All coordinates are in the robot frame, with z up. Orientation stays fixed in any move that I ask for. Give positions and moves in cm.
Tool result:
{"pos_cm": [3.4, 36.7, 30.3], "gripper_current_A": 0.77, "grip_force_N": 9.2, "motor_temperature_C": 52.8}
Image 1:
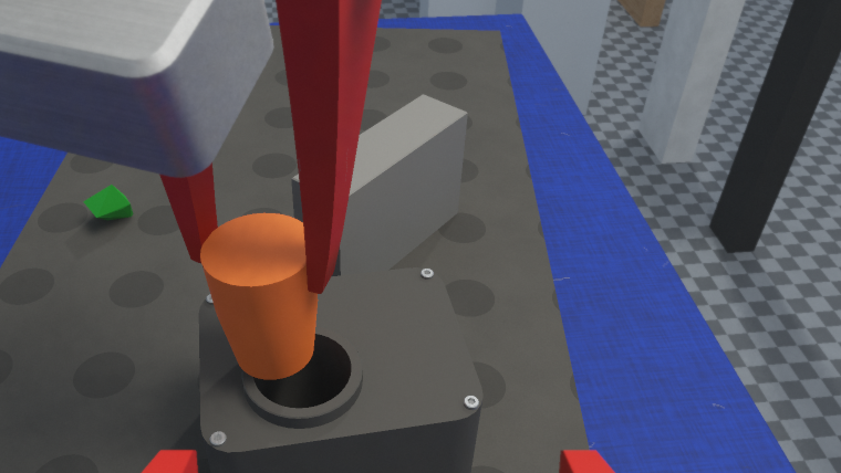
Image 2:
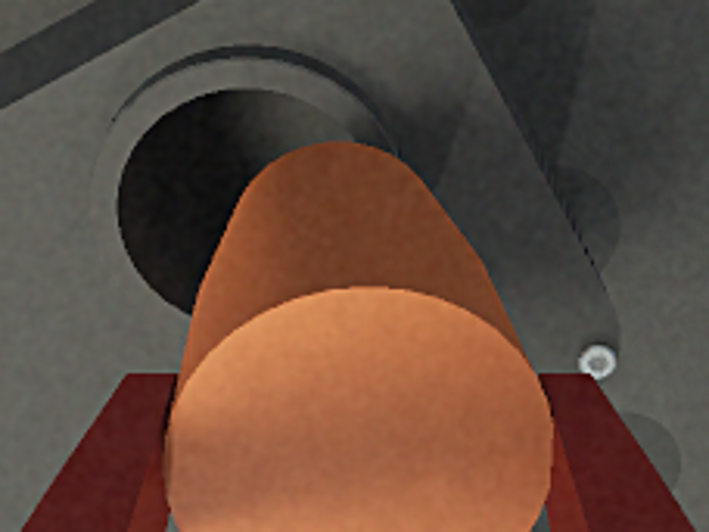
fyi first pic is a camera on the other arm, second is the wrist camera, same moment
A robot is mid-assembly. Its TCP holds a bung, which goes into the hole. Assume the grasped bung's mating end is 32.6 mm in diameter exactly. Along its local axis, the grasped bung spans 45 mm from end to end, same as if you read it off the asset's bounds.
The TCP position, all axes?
[3.4, 36.7, 30.3]
